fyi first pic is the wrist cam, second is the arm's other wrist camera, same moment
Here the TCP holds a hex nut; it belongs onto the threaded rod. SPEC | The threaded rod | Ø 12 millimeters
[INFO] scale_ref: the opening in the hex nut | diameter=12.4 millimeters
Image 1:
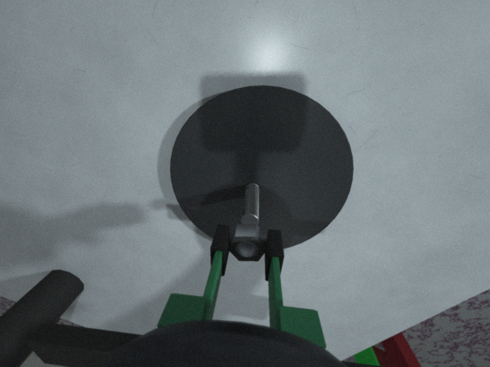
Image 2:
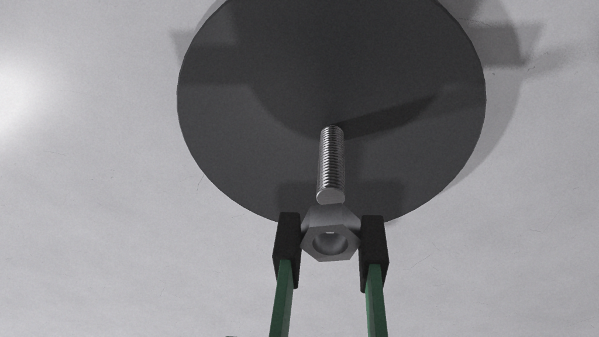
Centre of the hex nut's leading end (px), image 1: (248, 236)
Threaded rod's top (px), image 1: (249, 221)
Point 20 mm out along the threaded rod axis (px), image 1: (247, 243)
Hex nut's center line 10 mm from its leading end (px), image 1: (247, 249)
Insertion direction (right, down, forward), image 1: [0.09, -0.46, 0.89]
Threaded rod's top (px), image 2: (330, 198)
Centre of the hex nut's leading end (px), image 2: (329, 222)
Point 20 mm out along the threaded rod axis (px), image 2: (329, 239)
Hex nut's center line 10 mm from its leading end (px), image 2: (330, 243)
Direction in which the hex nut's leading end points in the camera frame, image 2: [0.07, -0.62, 0.78]
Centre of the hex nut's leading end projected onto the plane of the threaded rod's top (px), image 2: (330, 197)
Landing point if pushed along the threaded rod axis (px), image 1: (249, 222)
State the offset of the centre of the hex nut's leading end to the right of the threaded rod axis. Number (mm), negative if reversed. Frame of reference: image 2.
0.0
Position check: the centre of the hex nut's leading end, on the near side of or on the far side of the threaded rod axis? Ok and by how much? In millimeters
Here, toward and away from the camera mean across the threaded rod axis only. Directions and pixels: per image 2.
0.9 mm to the near side
